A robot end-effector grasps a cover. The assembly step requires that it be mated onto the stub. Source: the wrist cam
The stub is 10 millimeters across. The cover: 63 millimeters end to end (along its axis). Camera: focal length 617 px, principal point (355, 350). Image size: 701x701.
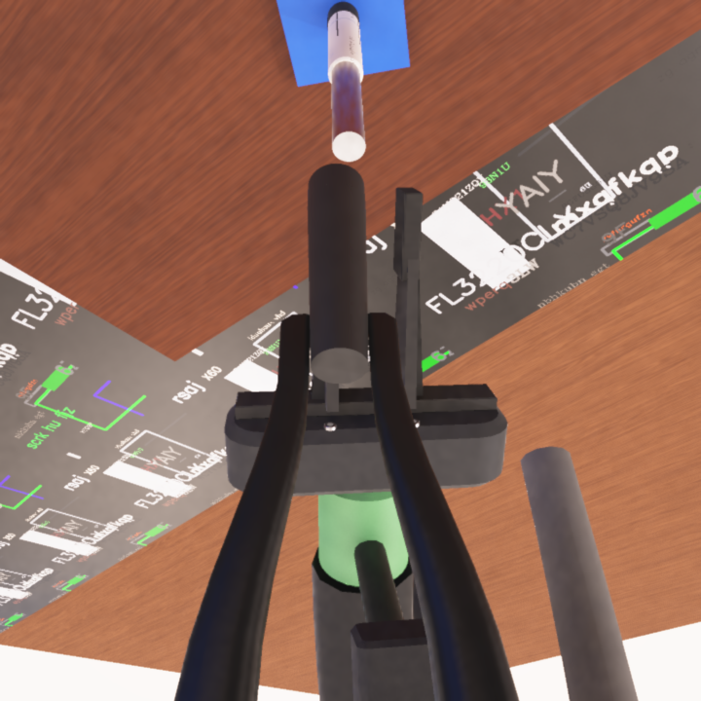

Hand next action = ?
Shift the cover 4 mm right and 2 mm to the far side. Then guide it straight on.
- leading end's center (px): (336, 187)
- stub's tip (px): (348, 146)
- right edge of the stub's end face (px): (365, 146)
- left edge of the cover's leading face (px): (308, 188)
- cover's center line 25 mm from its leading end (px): (337, 247)
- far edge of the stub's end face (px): (349, 161)
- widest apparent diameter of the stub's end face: 33 px
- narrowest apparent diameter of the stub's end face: 29 px
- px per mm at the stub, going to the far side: 3.0
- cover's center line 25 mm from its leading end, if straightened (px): (337, 247)
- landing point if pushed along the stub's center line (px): (335, 140)
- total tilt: 0°
